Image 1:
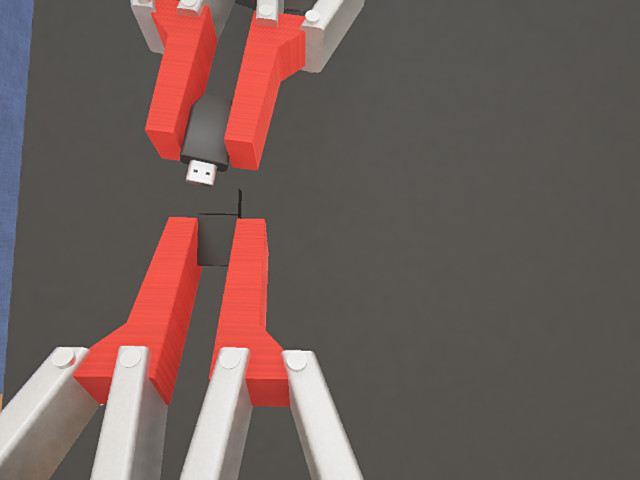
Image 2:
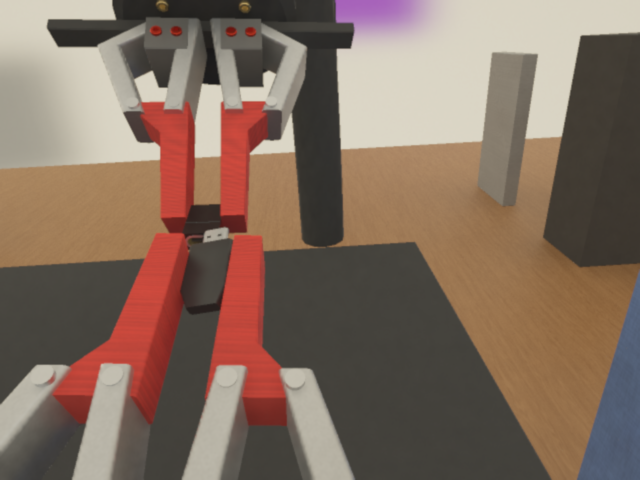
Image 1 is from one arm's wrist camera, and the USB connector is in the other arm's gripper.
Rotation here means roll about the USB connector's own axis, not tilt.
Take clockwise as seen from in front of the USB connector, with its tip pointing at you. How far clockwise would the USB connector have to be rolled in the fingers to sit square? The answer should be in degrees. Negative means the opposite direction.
-14
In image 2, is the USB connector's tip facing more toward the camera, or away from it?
Away
